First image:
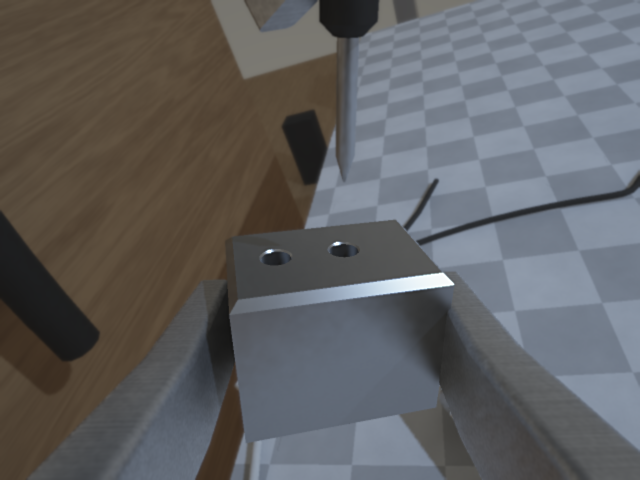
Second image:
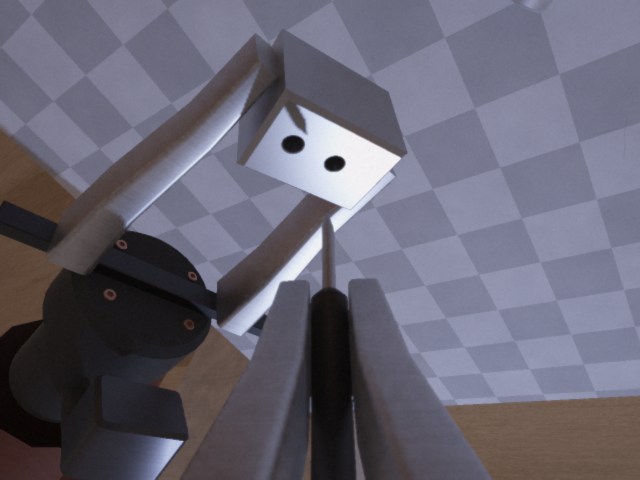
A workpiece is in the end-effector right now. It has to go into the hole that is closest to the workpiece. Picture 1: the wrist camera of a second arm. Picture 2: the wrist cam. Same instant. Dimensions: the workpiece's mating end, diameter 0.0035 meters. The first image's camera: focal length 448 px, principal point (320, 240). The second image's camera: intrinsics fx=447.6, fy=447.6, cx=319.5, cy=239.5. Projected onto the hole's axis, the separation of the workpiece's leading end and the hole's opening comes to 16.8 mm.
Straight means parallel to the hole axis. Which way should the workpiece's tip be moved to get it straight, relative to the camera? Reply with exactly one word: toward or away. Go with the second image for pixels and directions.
away

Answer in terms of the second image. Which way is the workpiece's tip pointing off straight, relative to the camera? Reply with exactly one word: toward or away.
toward

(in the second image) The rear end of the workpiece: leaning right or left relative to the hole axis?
Left

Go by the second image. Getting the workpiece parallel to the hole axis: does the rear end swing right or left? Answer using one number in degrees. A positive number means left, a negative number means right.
-4

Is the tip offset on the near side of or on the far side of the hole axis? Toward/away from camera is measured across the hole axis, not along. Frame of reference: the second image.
Far side

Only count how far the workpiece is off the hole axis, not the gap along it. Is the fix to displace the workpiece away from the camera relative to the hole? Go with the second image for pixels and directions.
No
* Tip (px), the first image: (344, 181)
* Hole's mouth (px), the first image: (343, 249)
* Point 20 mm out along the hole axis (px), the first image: (345, 157)
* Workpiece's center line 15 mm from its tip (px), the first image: (346, 100)
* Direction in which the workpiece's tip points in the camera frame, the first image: [0.01, 0.84, 0.55]
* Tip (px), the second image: (327, 213)
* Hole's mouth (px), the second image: (334, 164)
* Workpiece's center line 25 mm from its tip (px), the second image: (329, 292)
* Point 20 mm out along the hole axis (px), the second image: (342, 213)
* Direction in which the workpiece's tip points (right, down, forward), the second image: [-0.01, -0.82, 0.57]
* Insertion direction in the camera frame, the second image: [-0.08, -0.77, 0.63]
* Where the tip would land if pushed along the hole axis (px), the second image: (322, 172)
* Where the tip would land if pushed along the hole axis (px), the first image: (343, 260)

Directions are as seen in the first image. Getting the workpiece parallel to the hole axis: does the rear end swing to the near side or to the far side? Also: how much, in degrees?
6° to the far side
